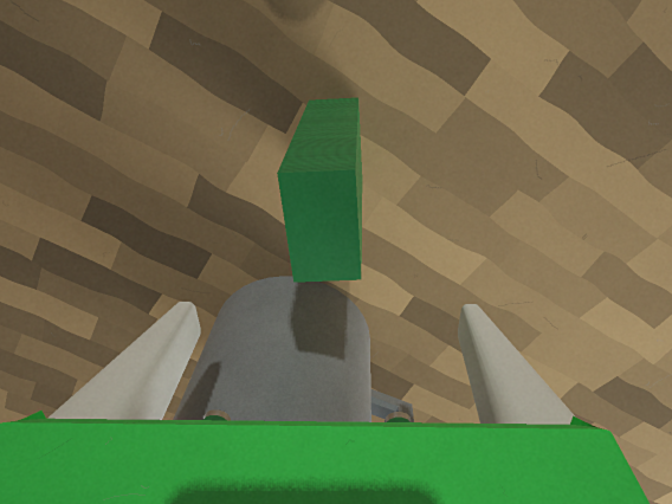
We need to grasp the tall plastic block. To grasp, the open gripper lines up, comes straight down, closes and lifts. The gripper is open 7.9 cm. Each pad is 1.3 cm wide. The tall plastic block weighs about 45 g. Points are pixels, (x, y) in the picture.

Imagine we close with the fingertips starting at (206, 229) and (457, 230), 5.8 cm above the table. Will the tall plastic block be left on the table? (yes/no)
no
